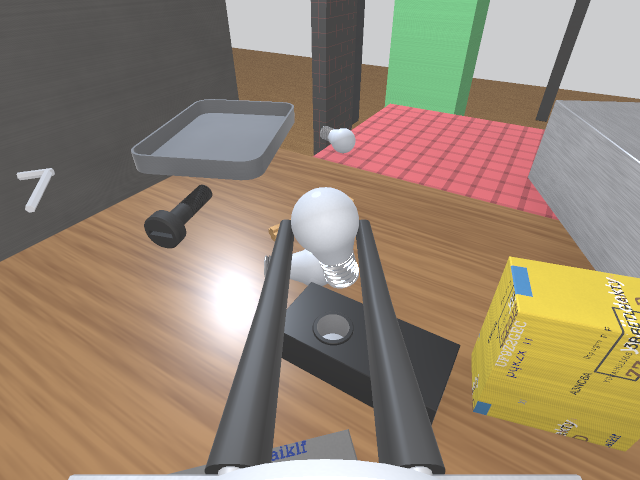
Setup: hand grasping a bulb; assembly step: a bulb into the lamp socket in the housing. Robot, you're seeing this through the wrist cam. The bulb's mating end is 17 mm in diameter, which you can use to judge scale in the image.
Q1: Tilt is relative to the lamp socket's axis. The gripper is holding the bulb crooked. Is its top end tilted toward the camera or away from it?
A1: toward
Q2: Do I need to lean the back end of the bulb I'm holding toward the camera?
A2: No.
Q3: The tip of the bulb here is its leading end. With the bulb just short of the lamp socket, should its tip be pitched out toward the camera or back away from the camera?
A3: Out toward the camera
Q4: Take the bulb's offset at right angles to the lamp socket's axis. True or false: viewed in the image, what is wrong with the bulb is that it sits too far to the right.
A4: True
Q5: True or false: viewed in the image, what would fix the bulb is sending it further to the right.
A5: False
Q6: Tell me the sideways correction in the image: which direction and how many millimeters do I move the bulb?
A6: Left, 4.2 mm
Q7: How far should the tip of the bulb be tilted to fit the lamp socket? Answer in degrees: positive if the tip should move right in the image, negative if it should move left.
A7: -14°
